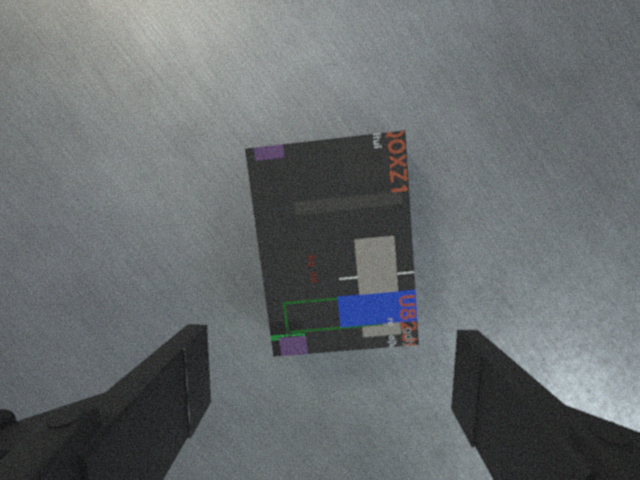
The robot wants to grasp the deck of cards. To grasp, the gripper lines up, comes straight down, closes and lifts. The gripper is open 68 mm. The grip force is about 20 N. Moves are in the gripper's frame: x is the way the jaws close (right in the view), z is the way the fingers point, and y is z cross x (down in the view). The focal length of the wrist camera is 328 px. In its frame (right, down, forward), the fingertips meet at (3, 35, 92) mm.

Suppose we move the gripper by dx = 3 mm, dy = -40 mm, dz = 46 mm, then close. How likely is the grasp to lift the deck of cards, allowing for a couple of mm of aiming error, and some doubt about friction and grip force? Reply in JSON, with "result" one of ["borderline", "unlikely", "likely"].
{"result": "borderline"}
